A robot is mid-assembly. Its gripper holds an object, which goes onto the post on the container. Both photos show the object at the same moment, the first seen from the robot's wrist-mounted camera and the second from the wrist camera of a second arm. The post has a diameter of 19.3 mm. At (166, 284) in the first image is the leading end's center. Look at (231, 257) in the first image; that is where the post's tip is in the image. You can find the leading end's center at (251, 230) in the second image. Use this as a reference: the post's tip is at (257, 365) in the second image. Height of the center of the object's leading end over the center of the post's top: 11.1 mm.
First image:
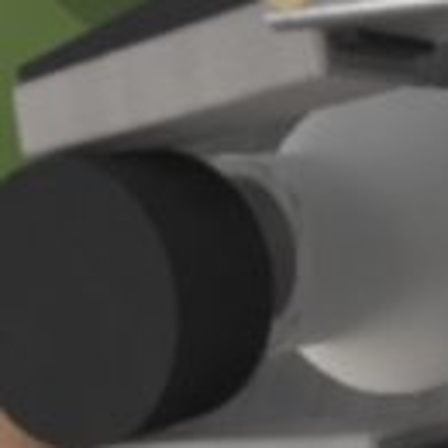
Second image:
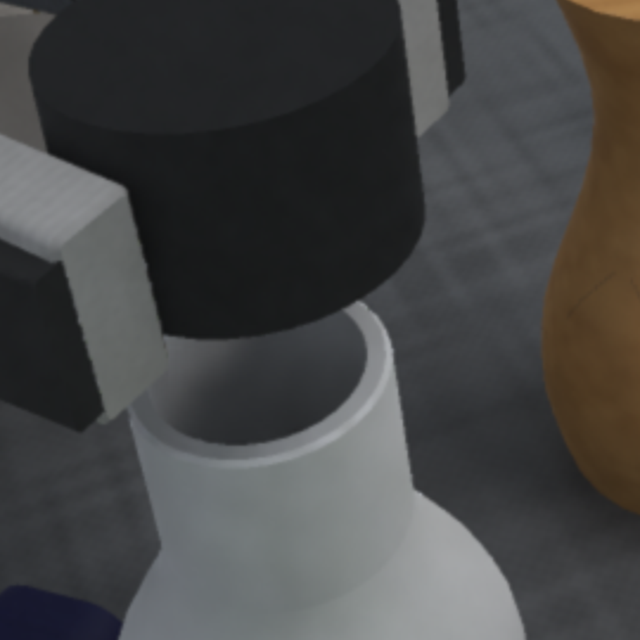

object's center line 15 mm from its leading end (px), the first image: (67, 305)
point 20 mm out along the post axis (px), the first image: (105, 271)
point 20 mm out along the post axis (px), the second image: (211, 139)
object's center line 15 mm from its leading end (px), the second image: (217, 43)
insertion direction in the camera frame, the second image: [0.10, 0.84, 0.53]
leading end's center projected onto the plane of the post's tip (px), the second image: (274, 350)
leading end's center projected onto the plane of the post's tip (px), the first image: (232, 276)

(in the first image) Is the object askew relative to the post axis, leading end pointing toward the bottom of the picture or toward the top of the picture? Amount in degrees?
up, 3°

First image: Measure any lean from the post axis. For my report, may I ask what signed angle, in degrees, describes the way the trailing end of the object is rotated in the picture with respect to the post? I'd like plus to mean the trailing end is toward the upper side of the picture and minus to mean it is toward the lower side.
-3°

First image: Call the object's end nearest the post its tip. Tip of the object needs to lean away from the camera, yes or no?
No

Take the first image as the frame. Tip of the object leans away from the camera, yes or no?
Yes

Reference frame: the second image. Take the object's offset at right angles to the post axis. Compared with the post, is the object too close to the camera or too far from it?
Too far
